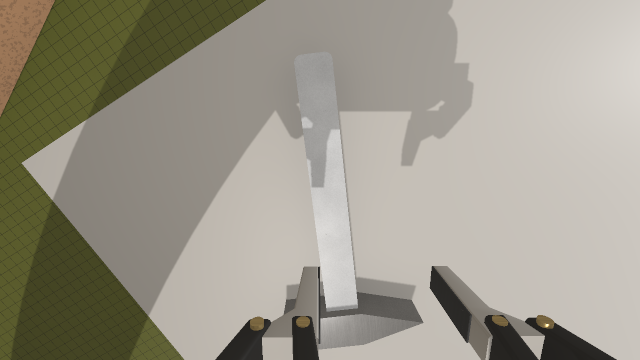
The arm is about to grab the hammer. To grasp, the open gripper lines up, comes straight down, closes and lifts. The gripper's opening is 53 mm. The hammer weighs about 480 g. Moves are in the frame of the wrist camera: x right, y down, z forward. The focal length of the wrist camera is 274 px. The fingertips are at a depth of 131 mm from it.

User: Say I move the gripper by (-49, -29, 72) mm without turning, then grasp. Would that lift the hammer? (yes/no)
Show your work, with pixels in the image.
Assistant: Open fingertips: (254, 203) and (325, 203)
Their height above the table: 4 mm
Way in: a finger hits the hammer at (327, 217).
Answer: no
